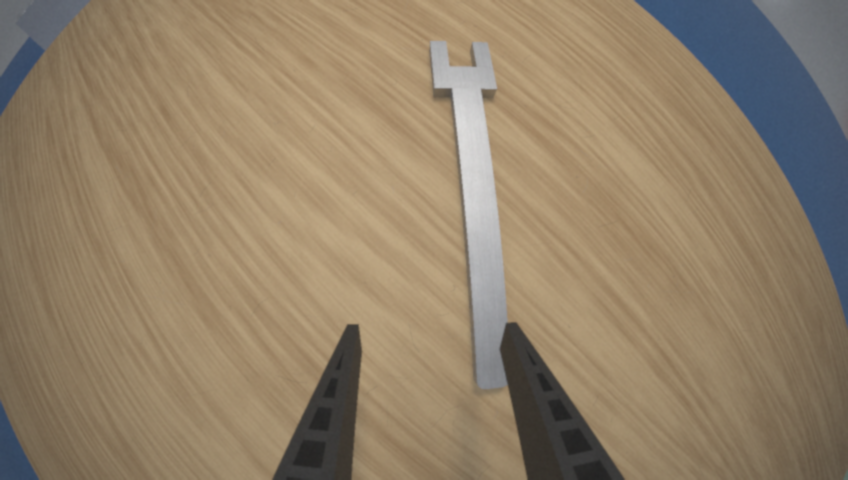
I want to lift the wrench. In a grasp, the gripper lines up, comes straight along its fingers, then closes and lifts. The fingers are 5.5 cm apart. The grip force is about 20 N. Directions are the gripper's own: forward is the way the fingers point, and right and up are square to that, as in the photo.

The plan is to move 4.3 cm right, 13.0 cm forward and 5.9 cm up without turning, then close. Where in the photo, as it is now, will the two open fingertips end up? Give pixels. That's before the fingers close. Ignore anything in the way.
(447, 120) and (527, 125)

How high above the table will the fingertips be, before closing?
1.0 cm

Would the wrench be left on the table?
No.
